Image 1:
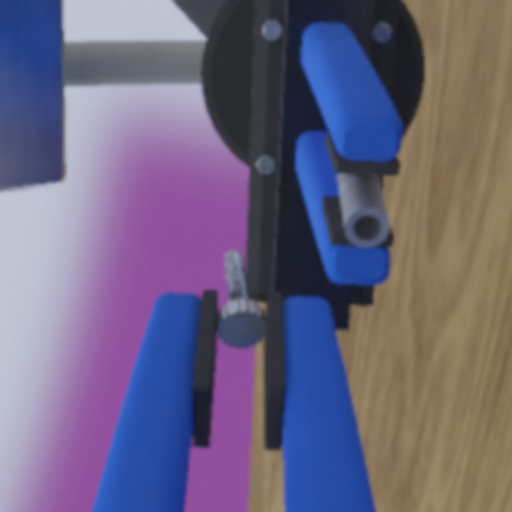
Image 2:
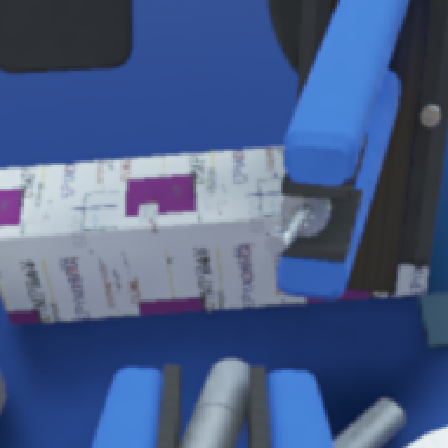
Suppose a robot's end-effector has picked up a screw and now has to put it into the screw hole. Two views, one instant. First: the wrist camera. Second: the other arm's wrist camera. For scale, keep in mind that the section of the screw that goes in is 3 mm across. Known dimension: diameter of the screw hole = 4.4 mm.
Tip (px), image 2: (274, 244)
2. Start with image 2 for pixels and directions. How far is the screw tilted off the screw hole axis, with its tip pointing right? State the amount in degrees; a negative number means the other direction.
-8
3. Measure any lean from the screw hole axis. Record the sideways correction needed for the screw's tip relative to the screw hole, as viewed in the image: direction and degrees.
Right, 8°
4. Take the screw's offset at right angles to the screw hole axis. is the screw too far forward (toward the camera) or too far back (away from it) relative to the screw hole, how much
too far forward, 20.8 mm
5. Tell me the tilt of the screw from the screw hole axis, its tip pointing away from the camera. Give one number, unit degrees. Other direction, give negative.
-3
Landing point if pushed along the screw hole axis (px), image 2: (272, 251)
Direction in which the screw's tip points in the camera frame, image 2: [-0.32, 0.44, -0.84]
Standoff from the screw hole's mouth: 2.3 mm
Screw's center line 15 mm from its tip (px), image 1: (240, 318)
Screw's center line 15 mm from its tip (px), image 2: (303, 213)
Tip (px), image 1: (233, 257)
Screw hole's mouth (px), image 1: (367, 227)
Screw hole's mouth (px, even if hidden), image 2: (233, 380)
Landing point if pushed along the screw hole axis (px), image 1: (234, 250)
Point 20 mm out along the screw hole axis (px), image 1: (379, 294)
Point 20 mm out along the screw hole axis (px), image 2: (258, 315)
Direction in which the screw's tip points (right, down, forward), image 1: [-0.06, -0.64, 0.77]
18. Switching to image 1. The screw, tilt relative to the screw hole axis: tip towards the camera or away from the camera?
Towards
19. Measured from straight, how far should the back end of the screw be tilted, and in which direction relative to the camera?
7°, toward the camera
